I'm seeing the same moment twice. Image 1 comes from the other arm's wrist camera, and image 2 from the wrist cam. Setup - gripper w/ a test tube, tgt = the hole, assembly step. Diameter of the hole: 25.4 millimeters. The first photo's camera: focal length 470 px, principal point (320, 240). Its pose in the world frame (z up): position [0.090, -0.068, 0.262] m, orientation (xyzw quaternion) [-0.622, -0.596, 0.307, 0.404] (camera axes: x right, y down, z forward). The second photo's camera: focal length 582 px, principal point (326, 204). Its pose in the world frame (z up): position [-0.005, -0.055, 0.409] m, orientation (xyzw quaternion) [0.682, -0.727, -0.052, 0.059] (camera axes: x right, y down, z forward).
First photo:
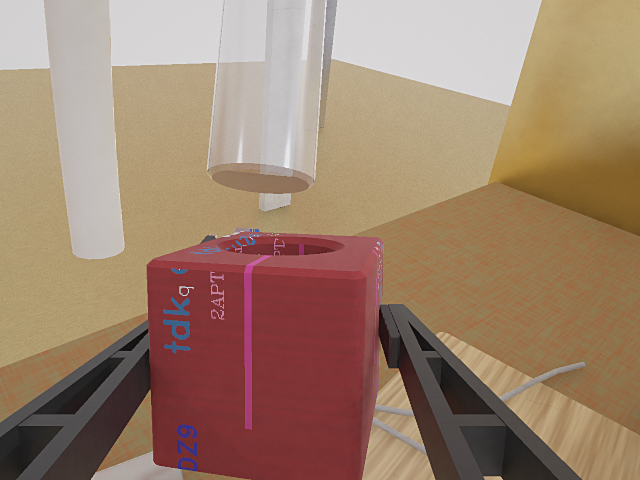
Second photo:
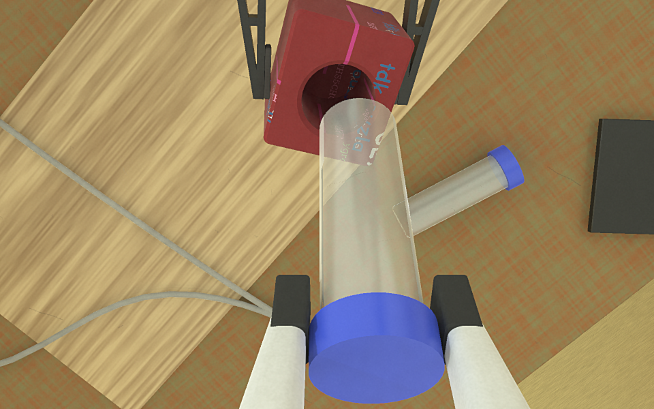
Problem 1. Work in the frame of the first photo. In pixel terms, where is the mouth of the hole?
(281, 244)
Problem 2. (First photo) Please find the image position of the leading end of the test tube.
(261, 182)
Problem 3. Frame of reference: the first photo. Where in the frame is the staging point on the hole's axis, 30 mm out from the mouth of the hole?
(282, 108)
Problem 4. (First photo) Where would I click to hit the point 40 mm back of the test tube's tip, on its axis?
(273, 20)
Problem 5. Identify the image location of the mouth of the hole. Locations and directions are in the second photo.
(339, 102)
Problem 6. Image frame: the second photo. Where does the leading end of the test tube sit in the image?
(357, 128)
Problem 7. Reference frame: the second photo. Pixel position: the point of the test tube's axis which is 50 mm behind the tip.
(366, 246)
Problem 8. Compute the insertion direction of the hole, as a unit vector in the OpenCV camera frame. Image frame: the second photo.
[-0.08, -0.50, 0.86]
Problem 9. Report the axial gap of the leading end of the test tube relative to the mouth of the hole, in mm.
14 mm
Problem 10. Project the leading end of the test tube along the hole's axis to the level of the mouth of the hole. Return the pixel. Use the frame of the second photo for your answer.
(352, 112)
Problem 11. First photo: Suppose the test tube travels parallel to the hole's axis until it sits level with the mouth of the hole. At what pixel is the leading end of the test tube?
(261, 242)
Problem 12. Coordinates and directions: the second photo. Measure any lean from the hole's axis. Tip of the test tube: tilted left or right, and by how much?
Right by 8°
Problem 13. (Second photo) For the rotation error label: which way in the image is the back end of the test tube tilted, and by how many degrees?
Left, 8°
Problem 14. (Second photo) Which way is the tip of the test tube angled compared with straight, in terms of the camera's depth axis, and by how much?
Toward the camera, 13°
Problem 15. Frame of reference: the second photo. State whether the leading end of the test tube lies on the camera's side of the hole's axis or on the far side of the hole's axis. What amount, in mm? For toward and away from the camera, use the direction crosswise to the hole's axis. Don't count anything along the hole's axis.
far side, 5 mm
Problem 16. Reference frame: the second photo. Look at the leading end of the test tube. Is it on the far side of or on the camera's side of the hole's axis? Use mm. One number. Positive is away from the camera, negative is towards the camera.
5
